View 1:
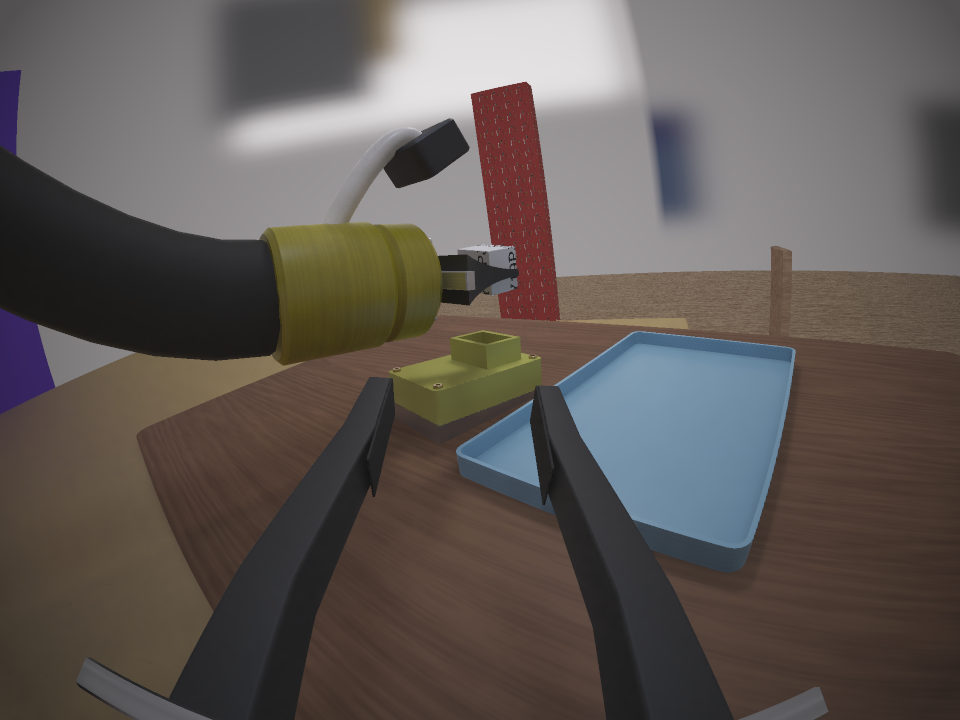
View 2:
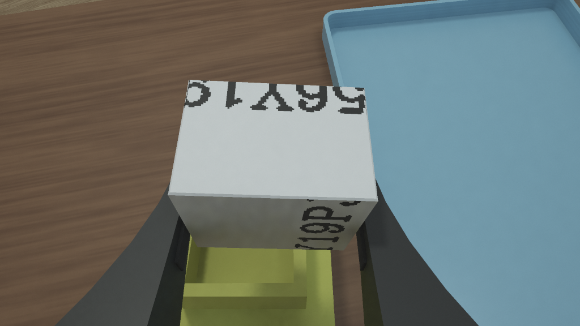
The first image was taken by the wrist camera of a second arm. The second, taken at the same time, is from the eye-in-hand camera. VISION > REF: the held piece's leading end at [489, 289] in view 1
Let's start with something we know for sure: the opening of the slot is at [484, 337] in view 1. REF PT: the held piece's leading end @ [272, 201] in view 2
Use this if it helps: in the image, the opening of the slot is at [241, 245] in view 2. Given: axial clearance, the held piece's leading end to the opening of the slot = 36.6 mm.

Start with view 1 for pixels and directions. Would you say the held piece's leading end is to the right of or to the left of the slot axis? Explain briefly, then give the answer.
Leading end at [489, 289], slot at [484, 337]
Gap along the axis ≈ 36.6 mm
Pushed straight in, it lands at [492, 340]
Its miss has a component of 7.7 px right
Scale that way ≈ 1.38 px/mm
Offset = 7.7 / 1.38 = 5.6 mm
=> right
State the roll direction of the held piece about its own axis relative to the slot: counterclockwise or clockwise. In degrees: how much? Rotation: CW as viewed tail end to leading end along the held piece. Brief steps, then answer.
Across its leading end, its midline runs from [475, 292] to [501, 285]
Matched to the slot, that would run from [475, 292] to [501, 285]
So it's rolled about 0°
=> 0°
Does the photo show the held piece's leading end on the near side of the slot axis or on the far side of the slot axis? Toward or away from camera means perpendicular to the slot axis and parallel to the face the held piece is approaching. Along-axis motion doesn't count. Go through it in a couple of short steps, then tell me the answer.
View 1: leading end at [489, 289], slot at [484, 337]
View 2: leading end at [272, 201], slot at [241, 245]
Let g be the gap along the axis, d the offset away from view 1's camera, and s the offset to the right in view 1
s ≈ 5.6 mm
In view 1 it looks 33.2 mm out along the axis: 0.98 g + 0.22 d = 33.2
In view 2 it looks 7.3 mm out along the axis: 0.39 g + 0.81 d + 0.44 s = 7.3
Solving: g = 36.5 mm, d = -11.6 mm
=> near side
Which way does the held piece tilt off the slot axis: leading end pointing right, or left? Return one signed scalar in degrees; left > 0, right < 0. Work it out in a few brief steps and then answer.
Leading end at [489, 289]
20 mm back along its center line: [486, 260]
If it were straight, that would be at [487, 260]
The difference has a component of 0.4 px left
At about 1.46 px/mm, that's 0.4 / 1.46 = 0.3 mm
Its tail end leans asin(0.3 / 20) = 1° that way, so its leading end points right
=> -1
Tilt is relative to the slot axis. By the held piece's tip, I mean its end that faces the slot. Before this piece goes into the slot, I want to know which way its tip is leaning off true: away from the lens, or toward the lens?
Away from the lens
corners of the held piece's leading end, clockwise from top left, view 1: [461, 289], [486, 283], [517, 288], [492, 295]
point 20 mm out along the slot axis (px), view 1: [482, 310]
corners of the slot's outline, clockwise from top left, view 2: [196, 212], [293, 212], [293, 283], [184, 283]
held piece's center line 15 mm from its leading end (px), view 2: [274, 172]
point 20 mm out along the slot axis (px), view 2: [233, 219]
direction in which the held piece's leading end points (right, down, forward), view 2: [-0.06, 0.48, 0.88]
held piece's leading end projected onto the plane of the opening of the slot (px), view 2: [279, 254]
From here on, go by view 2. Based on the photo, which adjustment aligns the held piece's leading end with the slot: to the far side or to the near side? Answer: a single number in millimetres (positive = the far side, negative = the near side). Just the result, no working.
6.1
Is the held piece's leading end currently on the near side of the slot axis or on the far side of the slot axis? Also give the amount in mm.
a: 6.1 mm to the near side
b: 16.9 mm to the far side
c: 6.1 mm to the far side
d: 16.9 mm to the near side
a
